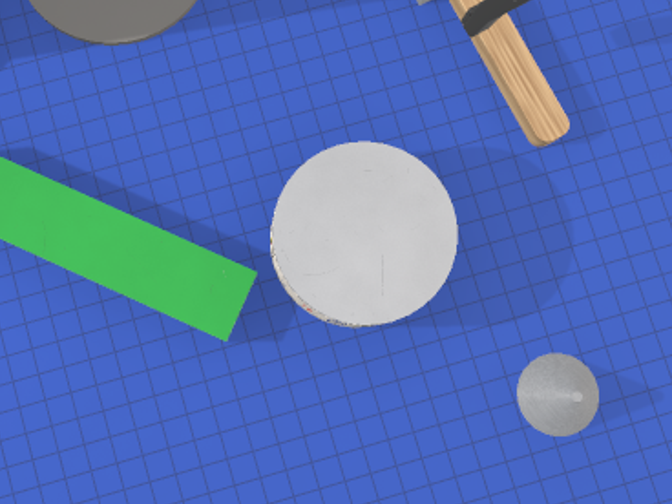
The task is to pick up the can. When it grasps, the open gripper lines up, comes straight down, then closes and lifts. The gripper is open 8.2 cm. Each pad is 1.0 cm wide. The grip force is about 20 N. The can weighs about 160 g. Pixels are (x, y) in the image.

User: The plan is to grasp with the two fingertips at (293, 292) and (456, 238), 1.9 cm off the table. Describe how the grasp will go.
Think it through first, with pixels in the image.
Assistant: Way in: a finger hits the can at (291, 280).
Answer: A finger hits the can on the way in.
